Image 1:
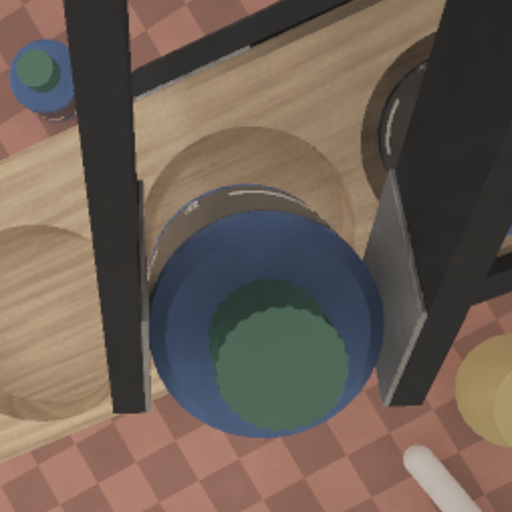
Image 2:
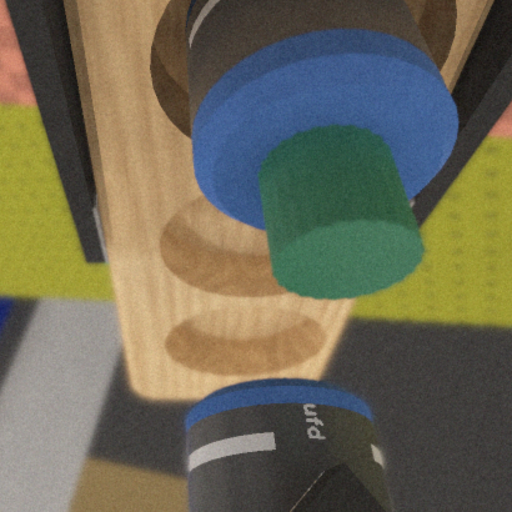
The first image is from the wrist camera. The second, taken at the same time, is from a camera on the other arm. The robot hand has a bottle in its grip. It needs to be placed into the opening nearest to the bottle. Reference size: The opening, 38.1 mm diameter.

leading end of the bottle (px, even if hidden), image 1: (242, 275)
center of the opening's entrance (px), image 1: (247, 234)
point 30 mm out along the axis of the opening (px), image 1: (268, 275)
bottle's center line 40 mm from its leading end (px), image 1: (280, 365)
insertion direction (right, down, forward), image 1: [0.05, -0.25, 0.97]
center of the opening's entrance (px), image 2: (262, 245)
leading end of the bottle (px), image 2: (274, 407)
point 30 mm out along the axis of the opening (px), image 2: (285, 408)
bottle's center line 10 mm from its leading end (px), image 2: (283, 475)
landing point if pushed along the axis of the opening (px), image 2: (254, 256)
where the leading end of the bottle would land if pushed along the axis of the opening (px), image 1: (226, 237)

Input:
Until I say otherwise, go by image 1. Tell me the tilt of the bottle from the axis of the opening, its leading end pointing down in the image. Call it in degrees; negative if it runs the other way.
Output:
0

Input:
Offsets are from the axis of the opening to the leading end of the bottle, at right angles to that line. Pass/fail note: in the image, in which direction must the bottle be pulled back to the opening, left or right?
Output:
Right

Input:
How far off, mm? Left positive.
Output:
3.7 mm

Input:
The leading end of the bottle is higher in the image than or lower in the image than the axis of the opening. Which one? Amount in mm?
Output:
lower, 0.5 mm

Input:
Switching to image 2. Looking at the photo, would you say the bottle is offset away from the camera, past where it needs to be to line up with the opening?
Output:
Yes

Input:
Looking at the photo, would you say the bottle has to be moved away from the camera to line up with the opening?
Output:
No
